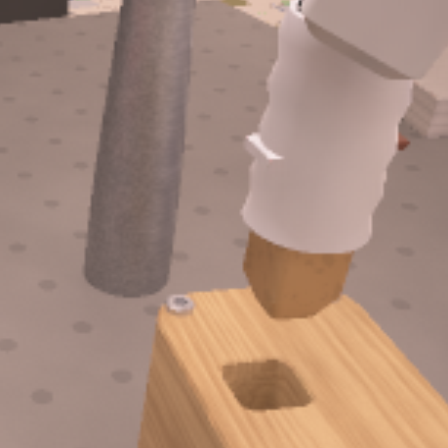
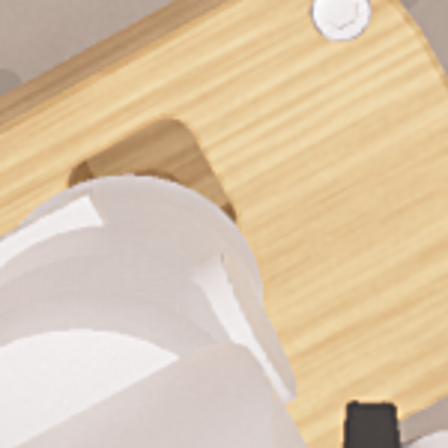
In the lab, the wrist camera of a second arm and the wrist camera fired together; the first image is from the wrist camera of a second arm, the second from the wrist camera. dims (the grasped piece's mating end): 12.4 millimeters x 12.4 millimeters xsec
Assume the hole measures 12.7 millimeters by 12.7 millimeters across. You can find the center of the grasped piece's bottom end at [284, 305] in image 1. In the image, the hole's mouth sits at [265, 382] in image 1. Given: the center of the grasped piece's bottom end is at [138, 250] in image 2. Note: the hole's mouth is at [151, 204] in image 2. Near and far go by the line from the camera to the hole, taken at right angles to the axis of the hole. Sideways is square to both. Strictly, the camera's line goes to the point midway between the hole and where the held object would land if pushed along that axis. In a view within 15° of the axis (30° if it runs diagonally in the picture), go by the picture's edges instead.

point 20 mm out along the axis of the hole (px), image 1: [290, 284]
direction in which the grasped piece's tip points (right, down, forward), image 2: [0.03, -0.05, 1.00]
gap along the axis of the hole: 16 mm
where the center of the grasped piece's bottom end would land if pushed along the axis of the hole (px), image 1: [265, 382]
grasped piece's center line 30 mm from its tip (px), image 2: [105, 386]
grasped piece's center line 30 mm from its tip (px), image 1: [328, 129]
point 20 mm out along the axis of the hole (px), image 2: [135, 265]

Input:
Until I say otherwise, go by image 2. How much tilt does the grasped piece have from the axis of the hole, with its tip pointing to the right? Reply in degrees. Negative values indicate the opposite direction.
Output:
0

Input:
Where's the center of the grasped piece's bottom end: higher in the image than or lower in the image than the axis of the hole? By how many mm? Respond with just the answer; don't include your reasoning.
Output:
0 mm
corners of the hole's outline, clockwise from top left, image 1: [216, 363], [284, 356], [317, 402], [245, 410]
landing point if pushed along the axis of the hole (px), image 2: [150, 203]

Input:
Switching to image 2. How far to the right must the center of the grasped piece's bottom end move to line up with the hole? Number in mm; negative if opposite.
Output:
0
